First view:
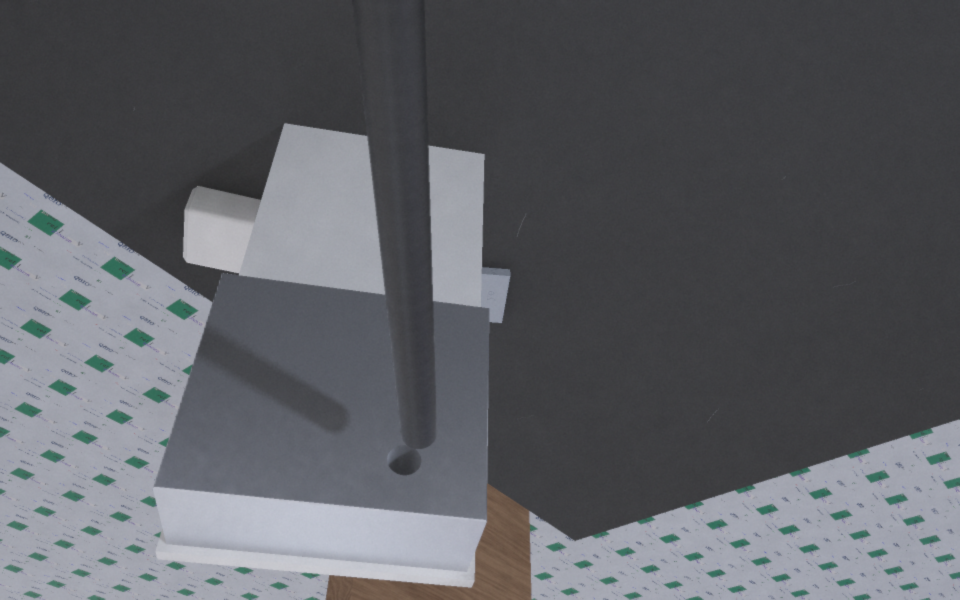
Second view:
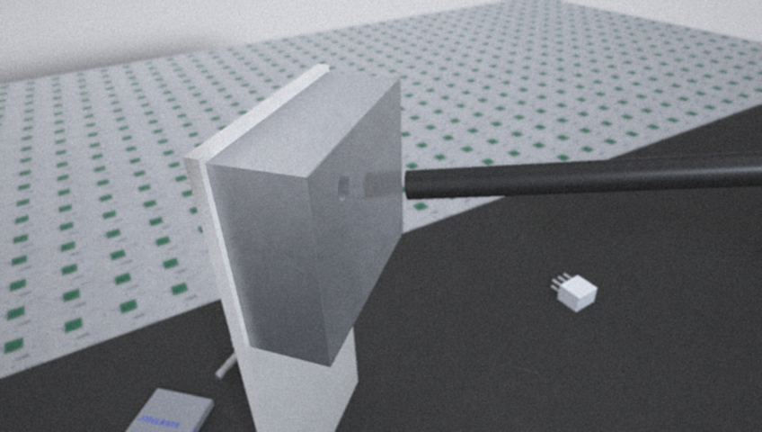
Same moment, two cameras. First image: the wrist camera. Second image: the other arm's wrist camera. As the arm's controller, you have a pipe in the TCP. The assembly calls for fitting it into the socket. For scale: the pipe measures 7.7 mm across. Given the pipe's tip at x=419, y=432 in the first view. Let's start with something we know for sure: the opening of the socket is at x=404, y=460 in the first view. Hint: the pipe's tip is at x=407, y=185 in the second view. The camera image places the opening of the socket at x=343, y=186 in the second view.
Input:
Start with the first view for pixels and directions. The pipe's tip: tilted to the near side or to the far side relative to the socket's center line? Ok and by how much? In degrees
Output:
Far side, 8°
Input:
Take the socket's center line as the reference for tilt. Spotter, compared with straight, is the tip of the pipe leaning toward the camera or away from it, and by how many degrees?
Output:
Away from the camera, 8°
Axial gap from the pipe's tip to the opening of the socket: 18.7 mm
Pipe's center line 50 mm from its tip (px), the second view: x=617, y=175
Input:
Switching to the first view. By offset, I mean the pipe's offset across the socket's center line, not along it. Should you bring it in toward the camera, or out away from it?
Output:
Out away from it
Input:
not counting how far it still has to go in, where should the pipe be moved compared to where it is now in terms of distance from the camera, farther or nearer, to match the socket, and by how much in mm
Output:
farther, 3.9 mm
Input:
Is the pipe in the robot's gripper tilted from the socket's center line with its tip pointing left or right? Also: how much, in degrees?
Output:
Right, 7°
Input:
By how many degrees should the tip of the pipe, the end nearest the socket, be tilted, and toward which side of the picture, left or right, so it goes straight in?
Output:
7° to the left
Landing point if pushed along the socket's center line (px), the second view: x=340, y=175
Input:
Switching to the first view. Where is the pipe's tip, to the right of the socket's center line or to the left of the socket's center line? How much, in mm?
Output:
Right, 1.9 mm
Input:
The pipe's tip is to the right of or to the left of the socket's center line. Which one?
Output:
Right
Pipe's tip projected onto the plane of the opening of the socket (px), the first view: x=409, y=476
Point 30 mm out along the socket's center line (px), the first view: x=419, y=385
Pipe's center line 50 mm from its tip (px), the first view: x=409, y=297
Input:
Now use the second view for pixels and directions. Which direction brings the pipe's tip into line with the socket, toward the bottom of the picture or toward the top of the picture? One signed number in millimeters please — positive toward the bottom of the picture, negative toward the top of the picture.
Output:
2.7
